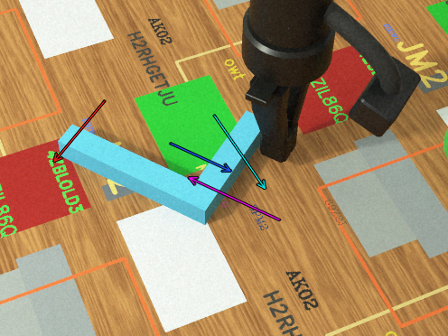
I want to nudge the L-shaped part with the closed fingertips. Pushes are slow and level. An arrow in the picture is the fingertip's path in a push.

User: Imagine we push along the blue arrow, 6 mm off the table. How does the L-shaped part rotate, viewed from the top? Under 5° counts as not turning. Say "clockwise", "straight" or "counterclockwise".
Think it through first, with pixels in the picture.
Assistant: The push goes from (170, 143) to (230, 170).
In the picture, it goes mostly right.
The center of mass is at (173, 167).
The push's line passes above the center of mass.
Pushing right, above the center of mass, turns it clockwise.
Answer: clockwise
